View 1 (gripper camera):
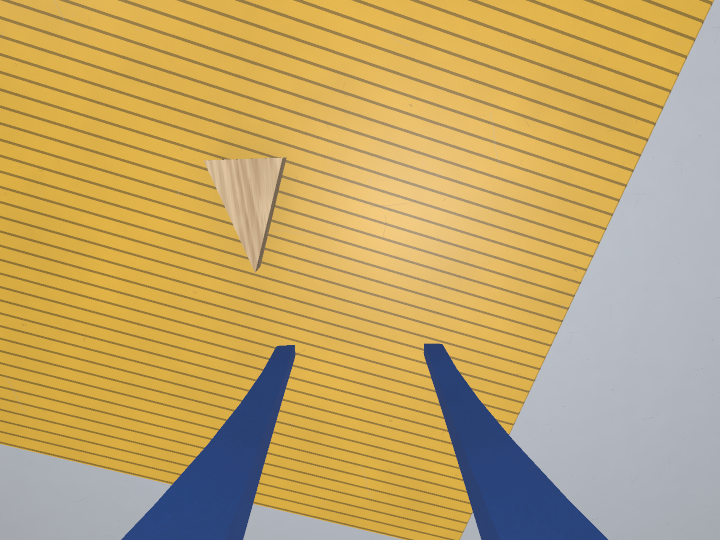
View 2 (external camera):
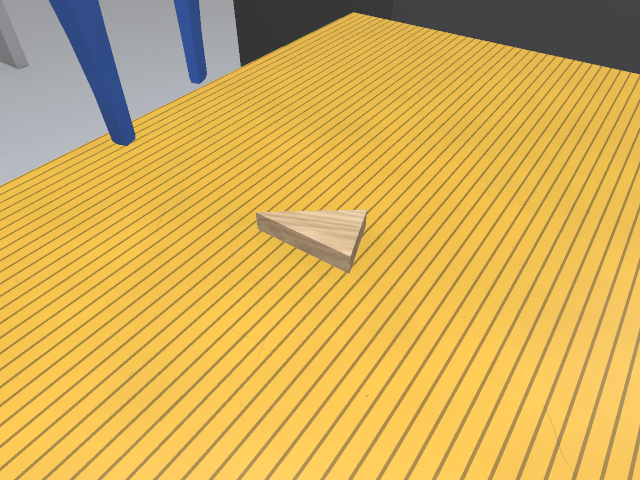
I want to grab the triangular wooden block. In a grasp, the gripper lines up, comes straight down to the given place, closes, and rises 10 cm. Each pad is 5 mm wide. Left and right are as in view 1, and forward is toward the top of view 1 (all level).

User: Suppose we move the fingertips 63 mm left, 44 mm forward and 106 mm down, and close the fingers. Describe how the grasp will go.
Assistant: It's held firmly, and lifts cleanly.

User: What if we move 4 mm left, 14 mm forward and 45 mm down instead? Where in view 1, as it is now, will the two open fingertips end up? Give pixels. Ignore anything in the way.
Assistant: [299, 275] and [401, 274]

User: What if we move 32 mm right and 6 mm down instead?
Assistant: [382, 342] and [506, 340]

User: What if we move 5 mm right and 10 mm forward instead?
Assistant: [307, 323] and [439, 321]
